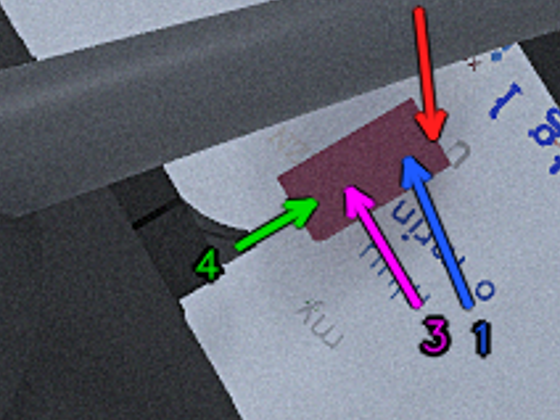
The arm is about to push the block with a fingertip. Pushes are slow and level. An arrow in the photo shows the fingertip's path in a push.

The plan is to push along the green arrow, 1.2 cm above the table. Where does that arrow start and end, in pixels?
From (239, 246) to (311, 203)

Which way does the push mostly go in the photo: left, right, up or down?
right

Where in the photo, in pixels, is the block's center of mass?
(366, 171)

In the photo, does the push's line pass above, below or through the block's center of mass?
Through it

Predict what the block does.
It slides along with almost no turn.
